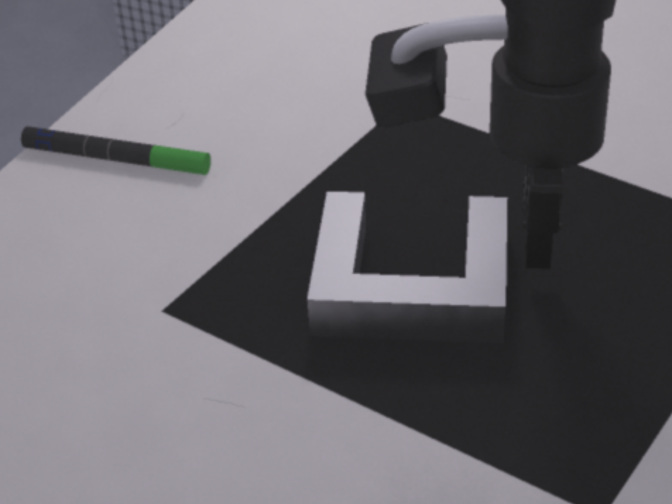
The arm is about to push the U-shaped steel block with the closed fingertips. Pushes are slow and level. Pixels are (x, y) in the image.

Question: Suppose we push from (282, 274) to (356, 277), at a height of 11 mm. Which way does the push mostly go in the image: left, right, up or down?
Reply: right

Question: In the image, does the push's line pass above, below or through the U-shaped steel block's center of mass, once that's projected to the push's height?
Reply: Through it

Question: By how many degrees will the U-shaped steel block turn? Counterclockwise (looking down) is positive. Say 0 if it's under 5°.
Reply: 0
